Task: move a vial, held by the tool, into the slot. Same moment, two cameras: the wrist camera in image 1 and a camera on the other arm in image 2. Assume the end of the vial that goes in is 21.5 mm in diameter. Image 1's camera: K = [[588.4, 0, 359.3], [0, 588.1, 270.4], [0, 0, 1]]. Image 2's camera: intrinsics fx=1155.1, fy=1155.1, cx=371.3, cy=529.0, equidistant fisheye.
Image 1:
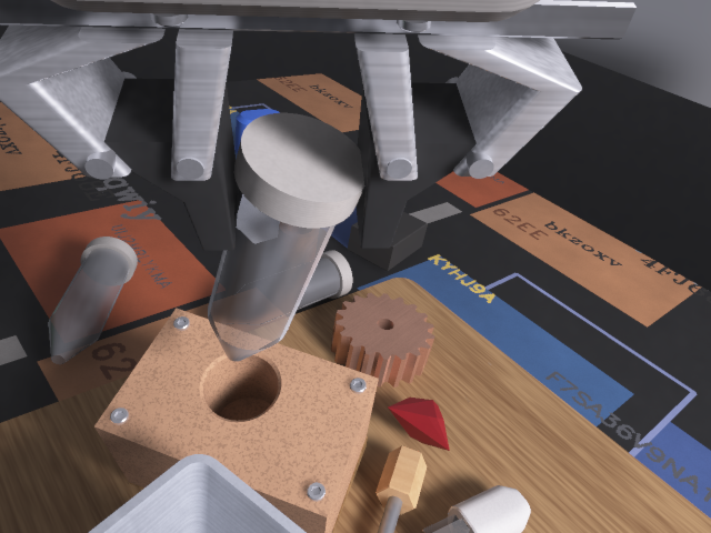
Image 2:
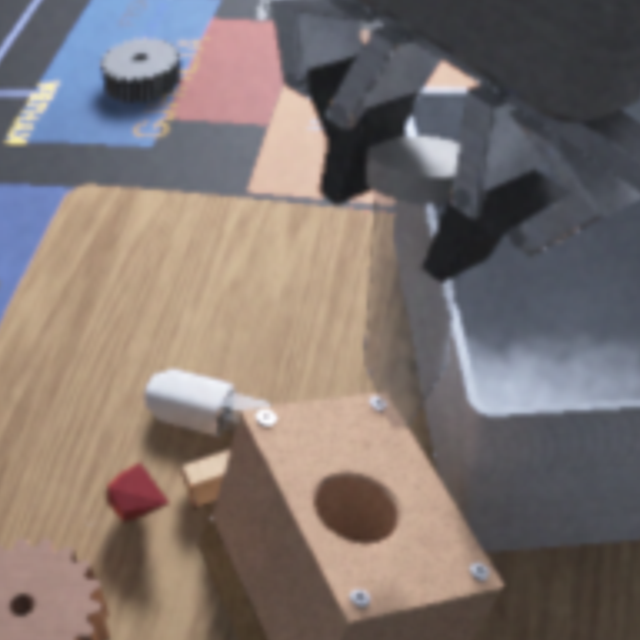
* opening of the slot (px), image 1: [240, 384]
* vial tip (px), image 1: [235, 353]
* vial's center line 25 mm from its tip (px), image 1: [253, 302]
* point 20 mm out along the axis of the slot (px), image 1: [235, 352]
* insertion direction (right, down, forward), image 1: [-0.08, 0.63, 0.77]
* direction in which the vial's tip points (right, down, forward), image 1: [-0.34, 0.62, 0.71]
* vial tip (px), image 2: [399, 423]
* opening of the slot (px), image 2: [357, 507]
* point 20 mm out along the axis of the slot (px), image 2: [378, 458]
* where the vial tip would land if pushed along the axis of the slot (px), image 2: [368, 496]
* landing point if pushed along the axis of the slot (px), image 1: [243, 400]

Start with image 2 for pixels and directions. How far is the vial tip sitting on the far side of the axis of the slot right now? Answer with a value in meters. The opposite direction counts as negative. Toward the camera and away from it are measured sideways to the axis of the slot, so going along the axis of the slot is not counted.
0.006

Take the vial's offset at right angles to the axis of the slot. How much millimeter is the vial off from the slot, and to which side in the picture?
2 mm to the right

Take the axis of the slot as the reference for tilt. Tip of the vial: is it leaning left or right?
Right.

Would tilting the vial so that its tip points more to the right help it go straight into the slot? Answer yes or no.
no

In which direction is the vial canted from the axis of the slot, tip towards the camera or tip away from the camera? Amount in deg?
6° towards

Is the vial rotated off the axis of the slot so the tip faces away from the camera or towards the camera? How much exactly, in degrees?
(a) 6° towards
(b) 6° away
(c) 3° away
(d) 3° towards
a
